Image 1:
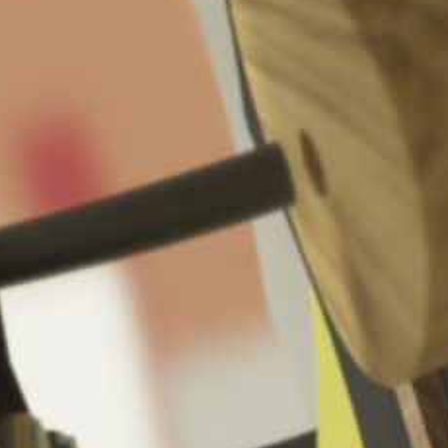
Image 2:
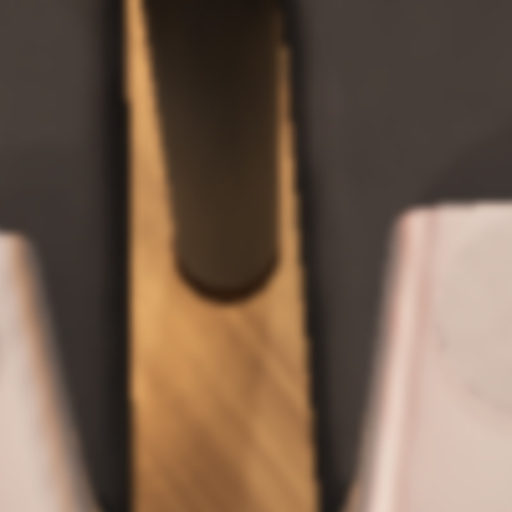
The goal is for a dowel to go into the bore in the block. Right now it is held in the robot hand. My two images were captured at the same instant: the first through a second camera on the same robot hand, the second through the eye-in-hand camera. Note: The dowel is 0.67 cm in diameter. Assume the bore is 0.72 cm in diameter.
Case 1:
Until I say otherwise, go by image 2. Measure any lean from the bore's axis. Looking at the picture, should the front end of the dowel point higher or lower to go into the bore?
higher
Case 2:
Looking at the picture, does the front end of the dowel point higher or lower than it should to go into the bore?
lower
